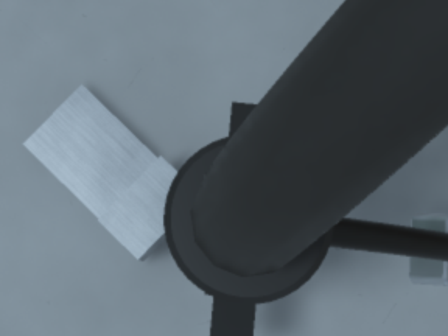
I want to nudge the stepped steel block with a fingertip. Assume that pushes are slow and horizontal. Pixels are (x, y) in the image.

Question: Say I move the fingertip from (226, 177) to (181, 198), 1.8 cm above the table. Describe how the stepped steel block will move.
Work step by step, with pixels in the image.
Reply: In the image, it goes mostly left.
The center of mass is at (132, 192).
The push's line passes below the center of mass.
Pushing left, below the center of mass, turns it clockwise.
Answer: It slides, and turns clockwise by about 15° (seen from above).
